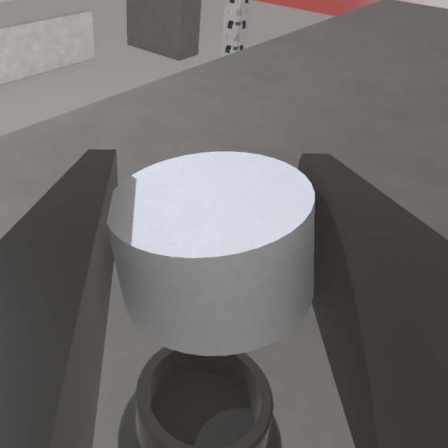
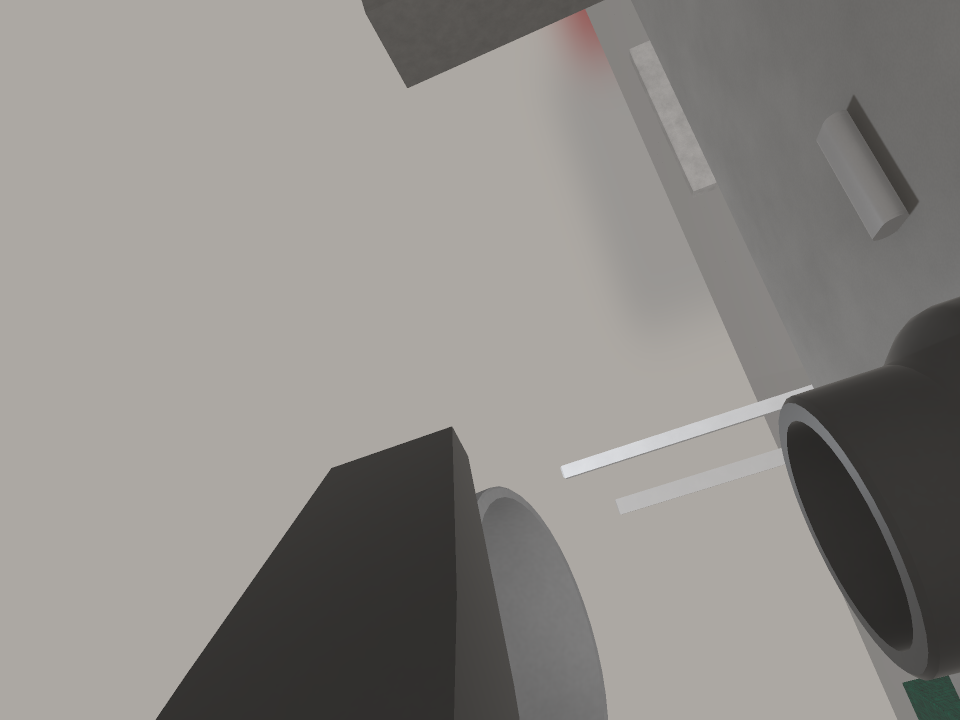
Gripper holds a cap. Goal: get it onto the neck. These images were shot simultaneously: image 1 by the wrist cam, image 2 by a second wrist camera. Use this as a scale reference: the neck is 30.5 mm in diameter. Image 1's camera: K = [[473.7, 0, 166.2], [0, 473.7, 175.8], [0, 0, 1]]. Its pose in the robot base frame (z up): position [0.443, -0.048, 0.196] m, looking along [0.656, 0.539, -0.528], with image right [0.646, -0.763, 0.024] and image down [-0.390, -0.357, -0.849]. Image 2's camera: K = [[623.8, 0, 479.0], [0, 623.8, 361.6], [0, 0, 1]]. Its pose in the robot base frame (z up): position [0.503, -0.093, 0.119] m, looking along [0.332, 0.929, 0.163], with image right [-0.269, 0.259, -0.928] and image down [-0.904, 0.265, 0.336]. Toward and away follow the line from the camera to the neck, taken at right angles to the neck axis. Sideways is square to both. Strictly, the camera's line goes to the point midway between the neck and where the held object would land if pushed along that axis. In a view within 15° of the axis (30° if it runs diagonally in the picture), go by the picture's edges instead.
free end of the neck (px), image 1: (204, 391)
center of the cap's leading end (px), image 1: (216, 283)
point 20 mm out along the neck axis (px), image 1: (210, 330)
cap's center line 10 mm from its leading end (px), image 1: (211, 237)
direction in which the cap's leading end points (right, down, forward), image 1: [0.13, 0.89, 0.45]
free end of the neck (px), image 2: (841, 529)
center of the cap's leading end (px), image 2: (546, 625)
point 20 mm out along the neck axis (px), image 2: (662, 580)
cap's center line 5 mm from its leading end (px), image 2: (508, 636)
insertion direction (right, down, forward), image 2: [0.93, -0.34, -0.16]
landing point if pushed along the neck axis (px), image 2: (847, 540)
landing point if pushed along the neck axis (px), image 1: (203, 396)
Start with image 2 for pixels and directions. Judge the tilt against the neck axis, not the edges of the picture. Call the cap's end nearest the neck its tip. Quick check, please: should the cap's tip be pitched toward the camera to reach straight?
No
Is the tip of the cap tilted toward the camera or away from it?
toward
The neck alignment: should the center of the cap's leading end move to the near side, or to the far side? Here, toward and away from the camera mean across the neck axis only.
far side
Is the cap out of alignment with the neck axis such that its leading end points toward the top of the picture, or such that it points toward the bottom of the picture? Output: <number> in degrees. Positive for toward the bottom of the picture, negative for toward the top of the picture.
-1.1
